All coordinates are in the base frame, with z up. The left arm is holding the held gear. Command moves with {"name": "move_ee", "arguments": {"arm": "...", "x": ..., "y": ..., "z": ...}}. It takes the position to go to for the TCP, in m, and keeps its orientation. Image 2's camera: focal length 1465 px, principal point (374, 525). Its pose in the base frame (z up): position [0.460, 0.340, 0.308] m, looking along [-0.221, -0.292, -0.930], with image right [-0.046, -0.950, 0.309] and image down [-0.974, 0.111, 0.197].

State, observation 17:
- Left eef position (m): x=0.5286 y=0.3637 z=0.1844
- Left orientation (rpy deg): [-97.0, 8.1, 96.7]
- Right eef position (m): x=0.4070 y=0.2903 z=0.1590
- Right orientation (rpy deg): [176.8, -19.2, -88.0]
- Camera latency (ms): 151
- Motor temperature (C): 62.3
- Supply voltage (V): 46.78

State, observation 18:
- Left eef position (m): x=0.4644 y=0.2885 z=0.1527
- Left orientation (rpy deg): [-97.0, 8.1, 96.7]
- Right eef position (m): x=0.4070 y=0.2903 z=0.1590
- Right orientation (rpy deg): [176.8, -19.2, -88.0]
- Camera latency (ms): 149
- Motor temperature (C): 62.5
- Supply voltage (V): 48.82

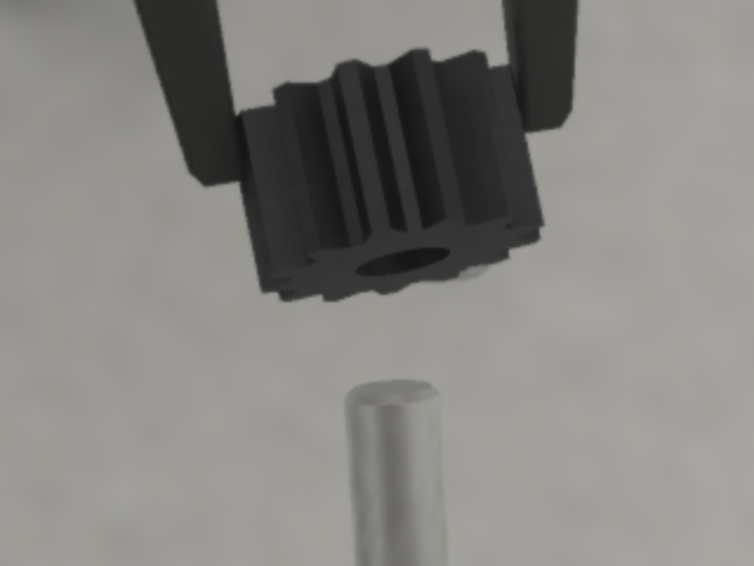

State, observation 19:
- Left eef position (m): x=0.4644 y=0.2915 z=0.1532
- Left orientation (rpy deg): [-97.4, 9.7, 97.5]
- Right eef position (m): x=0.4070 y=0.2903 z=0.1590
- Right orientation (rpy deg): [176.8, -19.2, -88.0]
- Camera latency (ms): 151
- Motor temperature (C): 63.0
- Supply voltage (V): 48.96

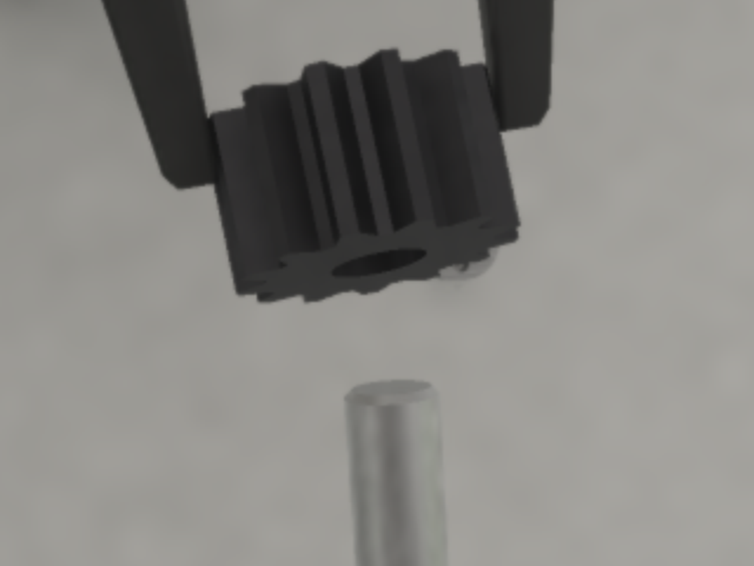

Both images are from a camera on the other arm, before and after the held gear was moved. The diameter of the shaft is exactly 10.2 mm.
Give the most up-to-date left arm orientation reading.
[-97.4, 9.7, 97.5]
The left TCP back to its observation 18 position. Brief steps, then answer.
Now at x=0.4644 y=0.2915 z=0.1532
Move by x=0.0000 y=-0.0030 z=-0.0005
x: 0.4644 + 0.0000 = 0.4644
y: 0.2915 - 0.0030 = 0.2885
z: 0.1532 - 0.0005 = 0.1527
So: {"name": "move_ee", "arguments": {"arm": "left", "x": 0.4644, "y": 0.2885, "z": 0.1527}}
